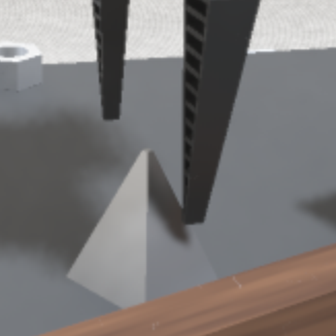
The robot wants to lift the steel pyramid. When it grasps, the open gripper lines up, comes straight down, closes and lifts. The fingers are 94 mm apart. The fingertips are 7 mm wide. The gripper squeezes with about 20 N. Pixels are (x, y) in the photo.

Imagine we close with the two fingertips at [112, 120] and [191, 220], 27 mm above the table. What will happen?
A finger catches its edge, and pushes it aside.
